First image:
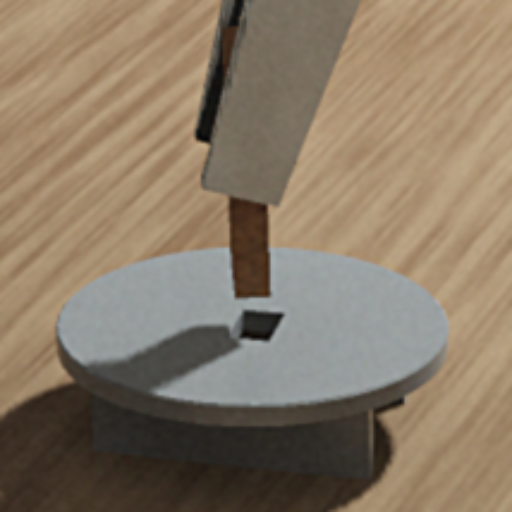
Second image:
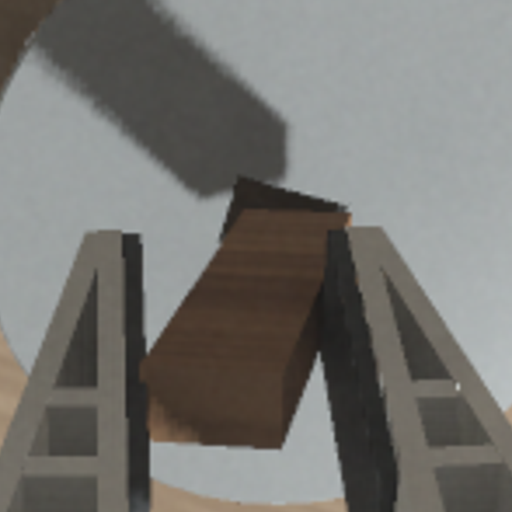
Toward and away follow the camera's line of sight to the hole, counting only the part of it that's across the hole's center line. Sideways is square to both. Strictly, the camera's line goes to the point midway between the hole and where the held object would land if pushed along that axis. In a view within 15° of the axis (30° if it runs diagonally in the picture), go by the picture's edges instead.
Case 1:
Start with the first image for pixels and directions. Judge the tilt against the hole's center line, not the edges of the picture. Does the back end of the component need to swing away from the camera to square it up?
Yes
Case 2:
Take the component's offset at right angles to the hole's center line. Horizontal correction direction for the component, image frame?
right
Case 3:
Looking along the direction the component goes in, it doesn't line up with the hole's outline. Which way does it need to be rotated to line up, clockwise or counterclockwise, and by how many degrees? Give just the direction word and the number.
clockwise 17.0
